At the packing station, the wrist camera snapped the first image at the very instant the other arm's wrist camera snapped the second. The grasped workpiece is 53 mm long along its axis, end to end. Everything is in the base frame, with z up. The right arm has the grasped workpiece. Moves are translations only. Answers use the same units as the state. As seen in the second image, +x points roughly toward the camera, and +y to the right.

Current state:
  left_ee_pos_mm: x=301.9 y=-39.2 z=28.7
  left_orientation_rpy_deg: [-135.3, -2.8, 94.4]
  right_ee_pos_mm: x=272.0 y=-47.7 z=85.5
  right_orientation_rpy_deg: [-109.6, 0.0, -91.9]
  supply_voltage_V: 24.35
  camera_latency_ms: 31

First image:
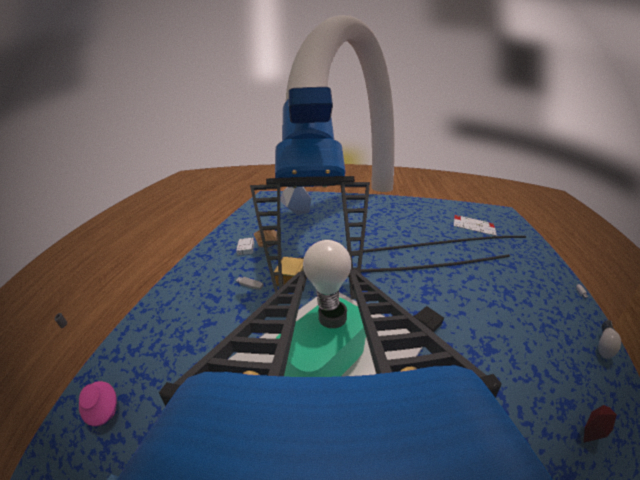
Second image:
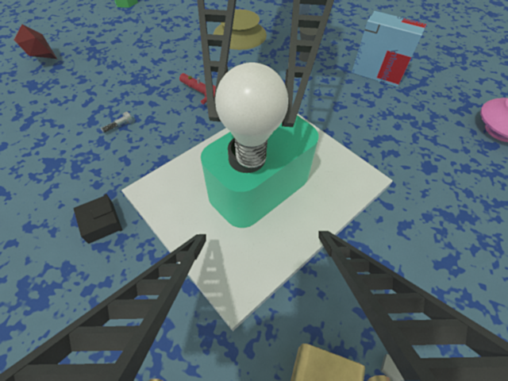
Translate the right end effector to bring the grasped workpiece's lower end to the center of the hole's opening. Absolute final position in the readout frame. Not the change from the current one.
x=265.3 y=-50.7 z=85.4
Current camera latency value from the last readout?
31 ms
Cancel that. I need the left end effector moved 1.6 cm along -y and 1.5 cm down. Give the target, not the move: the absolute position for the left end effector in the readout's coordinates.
x=301.9 y=-55.2 z=13.7
